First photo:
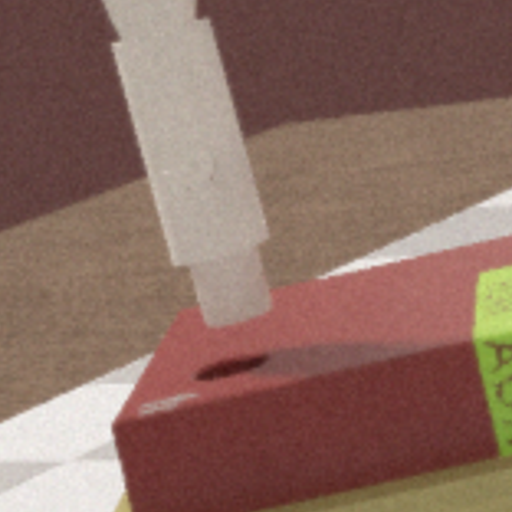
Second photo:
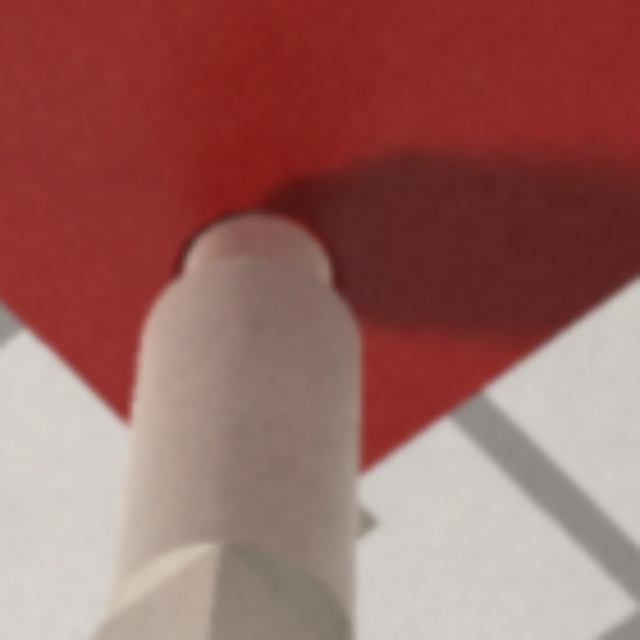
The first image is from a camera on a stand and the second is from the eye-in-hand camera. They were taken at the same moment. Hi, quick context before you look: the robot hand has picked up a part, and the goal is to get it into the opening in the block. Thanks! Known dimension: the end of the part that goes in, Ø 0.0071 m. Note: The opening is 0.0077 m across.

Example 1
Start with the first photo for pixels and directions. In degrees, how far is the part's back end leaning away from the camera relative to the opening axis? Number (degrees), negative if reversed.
2

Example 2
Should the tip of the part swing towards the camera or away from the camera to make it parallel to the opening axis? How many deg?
Away, 2 degrees

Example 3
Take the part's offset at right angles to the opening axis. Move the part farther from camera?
No

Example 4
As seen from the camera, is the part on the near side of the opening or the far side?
far

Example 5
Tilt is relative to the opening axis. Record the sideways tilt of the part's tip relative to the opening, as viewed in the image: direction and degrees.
Right, 2°

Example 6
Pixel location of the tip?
[239, 316]

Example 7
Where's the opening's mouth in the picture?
[230, 366]

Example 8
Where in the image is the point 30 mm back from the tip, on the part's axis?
[160, 31]

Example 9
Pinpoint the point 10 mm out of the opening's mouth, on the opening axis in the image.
[207, 271]

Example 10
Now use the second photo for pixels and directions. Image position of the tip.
[257, 277]

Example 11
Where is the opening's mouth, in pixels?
[256, 283]

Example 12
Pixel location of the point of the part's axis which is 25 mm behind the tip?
[233, 576]

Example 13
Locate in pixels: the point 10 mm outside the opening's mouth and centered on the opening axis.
[258, 387]

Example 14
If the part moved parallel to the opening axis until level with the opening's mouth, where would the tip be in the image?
[256, 234]

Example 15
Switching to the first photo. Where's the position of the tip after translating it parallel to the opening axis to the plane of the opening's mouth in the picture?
[250, 357]
